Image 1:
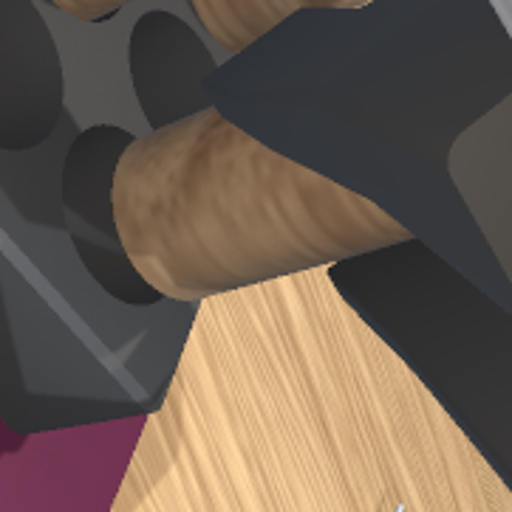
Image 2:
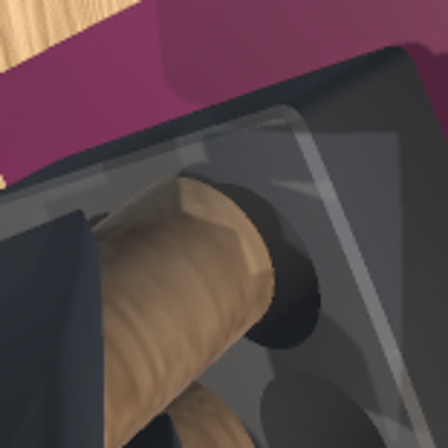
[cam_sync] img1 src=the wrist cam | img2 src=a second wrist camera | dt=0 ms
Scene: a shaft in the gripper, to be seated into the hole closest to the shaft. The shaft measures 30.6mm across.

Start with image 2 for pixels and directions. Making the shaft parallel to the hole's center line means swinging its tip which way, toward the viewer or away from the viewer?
toward
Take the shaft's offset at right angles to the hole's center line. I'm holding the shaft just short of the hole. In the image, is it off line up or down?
up
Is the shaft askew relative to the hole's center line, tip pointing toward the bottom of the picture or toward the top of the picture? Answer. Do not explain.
up
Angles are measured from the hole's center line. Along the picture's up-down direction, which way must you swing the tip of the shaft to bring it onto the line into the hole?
Downward
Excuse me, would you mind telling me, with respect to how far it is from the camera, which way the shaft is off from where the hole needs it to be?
Too far from the camera
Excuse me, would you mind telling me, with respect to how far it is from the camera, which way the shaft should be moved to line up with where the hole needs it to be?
Nearer the camera
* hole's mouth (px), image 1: (125, 213)
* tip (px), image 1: (169, 218)
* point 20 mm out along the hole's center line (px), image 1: (218, 182)
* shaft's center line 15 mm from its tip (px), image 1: (232, 196)
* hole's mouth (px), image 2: (248, 268)
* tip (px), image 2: (207, 249)
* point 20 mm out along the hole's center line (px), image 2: (171, 319)
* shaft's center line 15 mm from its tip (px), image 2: (156, 292)
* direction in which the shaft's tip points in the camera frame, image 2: [0.67, -0.54, 0.52]
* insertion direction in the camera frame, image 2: [0.75, -0.47, 0.46]
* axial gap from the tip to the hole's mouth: 4.1 mm
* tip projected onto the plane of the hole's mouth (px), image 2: (223, 240)
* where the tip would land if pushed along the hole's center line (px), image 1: (150, 223)
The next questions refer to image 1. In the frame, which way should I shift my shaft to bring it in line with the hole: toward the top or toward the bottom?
top
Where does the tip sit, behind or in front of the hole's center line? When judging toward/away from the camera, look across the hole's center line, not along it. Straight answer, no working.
behind
